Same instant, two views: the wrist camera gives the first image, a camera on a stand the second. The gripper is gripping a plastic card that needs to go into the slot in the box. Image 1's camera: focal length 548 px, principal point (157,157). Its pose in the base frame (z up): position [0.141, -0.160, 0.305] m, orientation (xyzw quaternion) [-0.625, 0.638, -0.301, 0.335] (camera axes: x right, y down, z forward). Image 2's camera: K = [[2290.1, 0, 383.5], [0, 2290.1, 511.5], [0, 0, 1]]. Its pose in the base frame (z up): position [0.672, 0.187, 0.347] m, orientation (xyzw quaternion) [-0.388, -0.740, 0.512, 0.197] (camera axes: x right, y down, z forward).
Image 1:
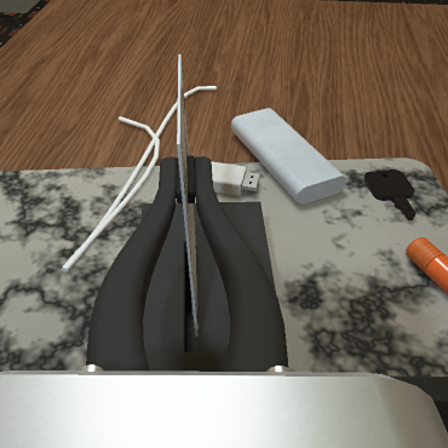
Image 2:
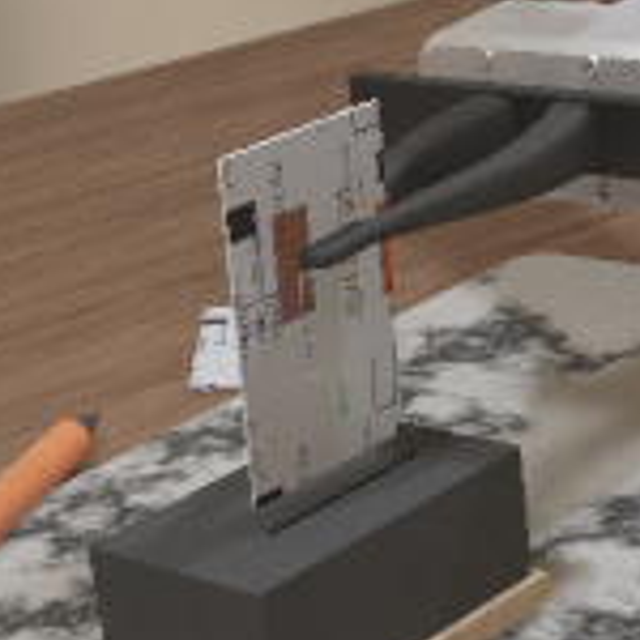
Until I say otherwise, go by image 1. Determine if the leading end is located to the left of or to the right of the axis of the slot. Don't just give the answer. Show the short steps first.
Leading end at (195,279), slot at (188,290)
Gap along the axis ≈ 5.8 mm
Pushed straight in, it lands at (195,288)
Its miss has a component of 7.6 px right
Scale that way ≈ 2.46 px/mm
Offset = 7.6 / 2.46 = 3.1 mm
Answer: right

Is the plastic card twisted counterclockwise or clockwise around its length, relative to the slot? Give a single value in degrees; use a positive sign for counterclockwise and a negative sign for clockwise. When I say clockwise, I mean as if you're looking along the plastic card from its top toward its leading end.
0

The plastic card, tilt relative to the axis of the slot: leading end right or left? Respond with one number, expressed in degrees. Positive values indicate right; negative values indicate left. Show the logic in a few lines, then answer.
Leading end at (195,279)
50 mm back along its center line: (187,183)
If it were straight, that would be at (193,182)
The difference has a component of 6.9 px left
At about 2.88 px/mm, that's 6.9 / 2.88 = 2.4 mm
Its top leans asin(2.4 / 50) = 3° that way, so its leading end points right
Answer: 3
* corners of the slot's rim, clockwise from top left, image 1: (184,241), (190,241), (192,351), (184,351)
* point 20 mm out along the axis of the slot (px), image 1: (187,256)
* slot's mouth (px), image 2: (344,491)
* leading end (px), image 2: (330,468)
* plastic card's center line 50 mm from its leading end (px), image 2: (313,276)
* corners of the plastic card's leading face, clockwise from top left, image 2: (257,506), (396,432), (398,433), (260,507)
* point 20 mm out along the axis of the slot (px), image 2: (335,415)
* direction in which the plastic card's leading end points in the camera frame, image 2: [0.07, 0.90, 0.43]
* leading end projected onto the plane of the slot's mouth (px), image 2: (333,490)

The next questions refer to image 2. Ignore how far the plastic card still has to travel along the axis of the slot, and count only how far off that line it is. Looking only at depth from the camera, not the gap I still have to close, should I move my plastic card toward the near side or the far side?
Toward the near side.

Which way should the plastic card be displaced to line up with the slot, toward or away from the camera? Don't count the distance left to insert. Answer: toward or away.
toward

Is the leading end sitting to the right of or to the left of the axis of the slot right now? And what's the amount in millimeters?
left, 2.9 mm

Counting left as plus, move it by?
-2.9 mm
